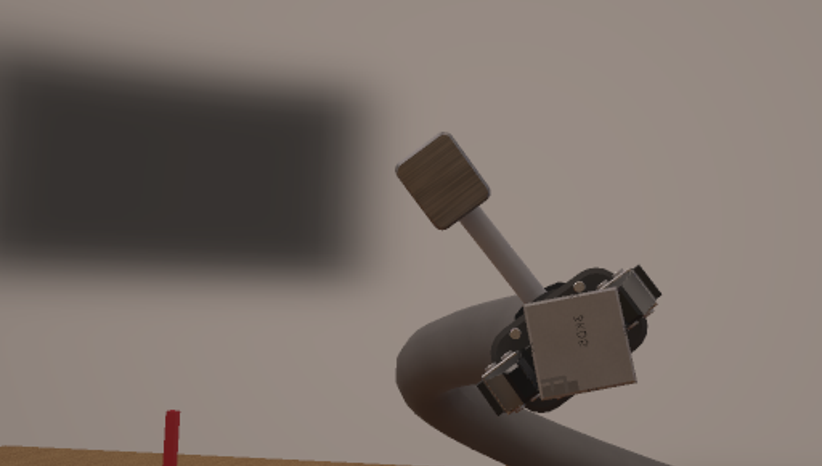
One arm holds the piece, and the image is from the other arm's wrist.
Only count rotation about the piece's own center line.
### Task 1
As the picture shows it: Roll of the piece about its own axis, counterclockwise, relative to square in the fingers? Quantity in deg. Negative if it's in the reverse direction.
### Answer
-25
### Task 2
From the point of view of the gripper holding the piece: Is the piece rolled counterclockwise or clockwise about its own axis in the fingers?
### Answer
Counterclockwise
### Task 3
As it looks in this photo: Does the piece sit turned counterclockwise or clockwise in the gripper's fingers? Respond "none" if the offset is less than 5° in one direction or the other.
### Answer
Clockwise
